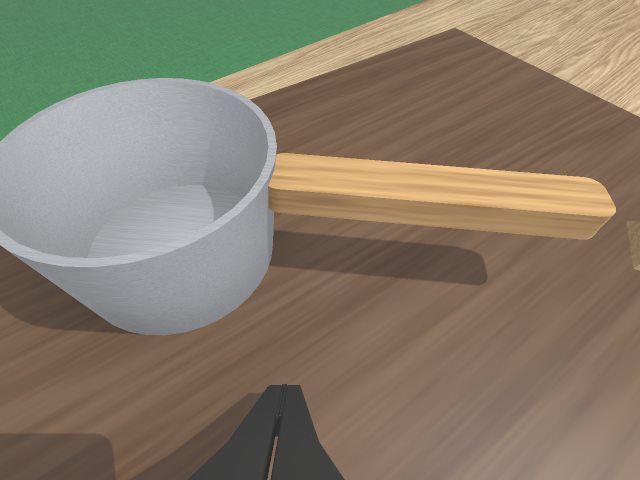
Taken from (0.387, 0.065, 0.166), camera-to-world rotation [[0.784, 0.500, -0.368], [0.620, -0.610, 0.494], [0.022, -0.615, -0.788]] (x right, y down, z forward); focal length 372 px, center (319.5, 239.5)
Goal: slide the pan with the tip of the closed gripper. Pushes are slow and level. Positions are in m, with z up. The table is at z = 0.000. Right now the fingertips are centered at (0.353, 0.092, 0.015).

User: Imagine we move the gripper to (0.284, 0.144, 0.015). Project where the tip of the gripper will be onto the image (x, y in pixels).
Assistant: (252, 228)

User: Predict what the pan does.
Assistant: It slides, and turns counterclockwise by about 20° (seen from above).
